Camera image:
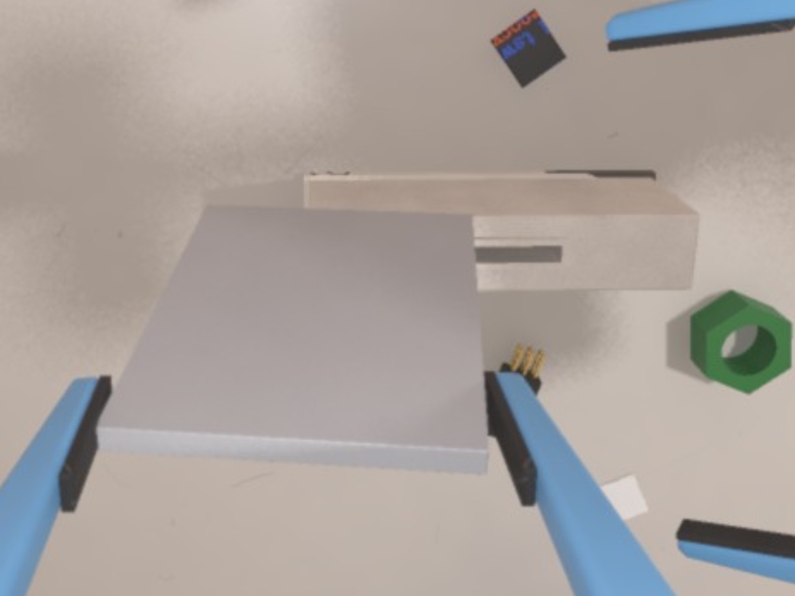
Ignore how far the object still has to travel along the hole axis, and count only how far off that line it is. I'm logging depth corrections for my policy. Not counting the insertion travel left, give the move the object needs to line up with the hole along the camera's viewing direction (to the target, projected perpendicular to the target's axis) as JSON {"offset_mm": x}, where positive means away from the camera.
{"offset_mm": 33.0}
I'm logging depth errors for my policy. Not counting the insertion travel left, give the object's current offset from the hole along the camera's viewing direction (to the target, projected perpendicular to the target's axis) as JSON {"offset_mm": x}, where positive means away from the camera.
{"offset_mm": -33.0}
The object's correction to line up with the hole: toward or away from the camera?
Away
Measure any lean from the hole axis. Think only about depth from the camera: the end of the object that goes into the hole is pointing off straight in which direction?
Toward the camera
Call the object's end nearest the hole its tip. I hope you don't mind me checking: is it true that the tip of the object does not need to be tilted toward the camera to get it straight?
Yes
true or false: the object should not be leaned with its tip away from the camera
false
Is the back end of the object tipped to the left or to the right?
left
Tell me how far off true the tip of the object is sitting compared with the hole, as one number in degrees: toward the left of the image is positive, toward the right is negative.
-10°
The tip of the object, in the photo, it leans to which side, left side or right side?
right
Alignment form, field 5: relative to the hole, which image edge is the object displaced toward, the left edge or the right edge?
Left edge
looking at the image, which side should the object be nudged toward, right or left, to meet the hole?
right
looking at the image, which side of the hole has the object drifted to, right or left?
left
